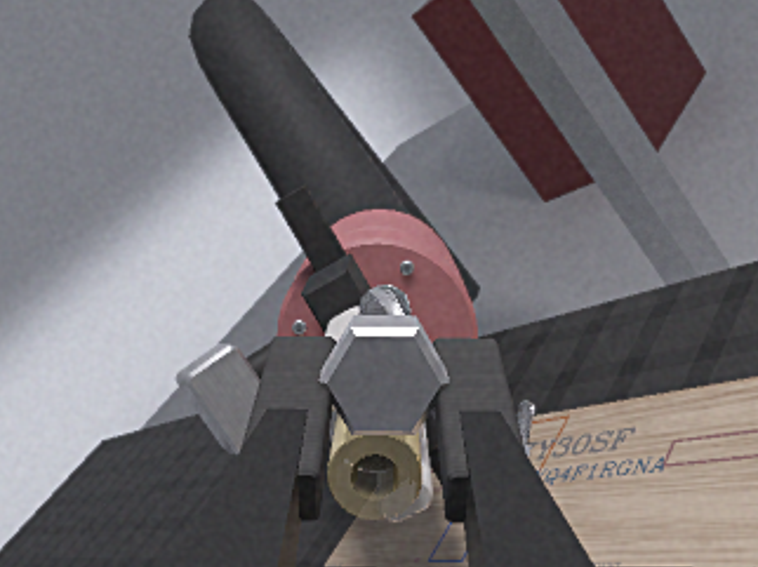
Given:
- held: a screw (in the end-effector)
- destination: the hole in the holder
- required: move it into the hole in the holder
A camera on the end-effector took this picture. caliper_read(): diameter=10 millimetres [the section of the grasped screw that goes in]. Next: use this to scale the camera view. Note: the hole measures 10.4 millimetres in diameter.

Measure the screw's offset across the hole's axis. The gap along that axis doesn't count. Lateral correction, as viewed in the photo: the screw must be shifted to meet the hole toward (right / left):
Left

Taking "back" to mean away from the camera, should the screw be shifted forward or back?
back

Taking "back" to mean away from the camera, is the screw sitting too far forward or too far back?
too far forward
